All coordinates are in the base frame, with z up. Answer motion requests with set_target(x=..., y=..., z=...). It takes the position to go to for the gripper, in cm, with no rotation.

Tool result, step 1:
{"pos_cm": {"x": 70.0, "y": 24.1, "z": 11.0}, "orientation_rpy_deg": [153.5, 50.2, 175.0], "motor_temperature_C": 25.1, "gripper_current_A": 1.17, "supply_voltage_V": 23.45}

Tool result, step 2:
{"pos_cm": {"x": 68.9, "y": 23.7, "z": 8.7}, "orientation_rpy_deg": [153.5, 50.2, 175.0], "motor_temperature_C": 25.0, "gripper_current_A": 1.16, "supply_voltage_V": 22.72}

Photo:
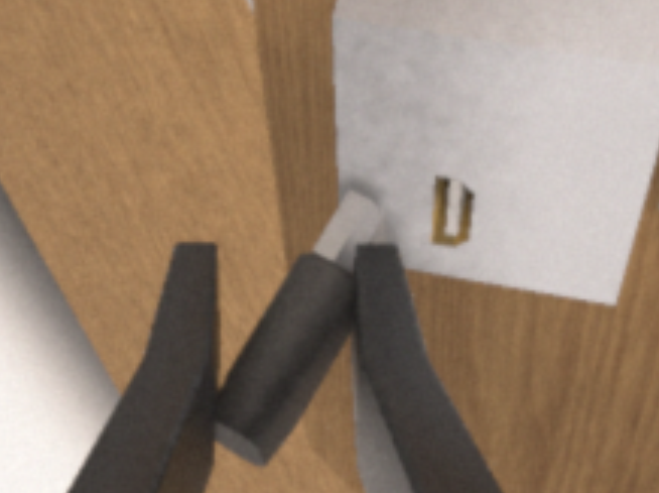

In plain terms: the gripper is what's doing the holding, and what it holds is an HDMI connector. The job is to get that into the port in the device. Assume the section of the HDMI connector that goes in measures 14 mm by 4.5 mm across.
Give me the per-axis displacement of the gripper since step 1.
{"x": -1.1, "y": -0.4, "z": -2.3}

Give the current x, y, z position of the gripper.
{"x": 68.9, "y": 23.7, "z": 8.7}
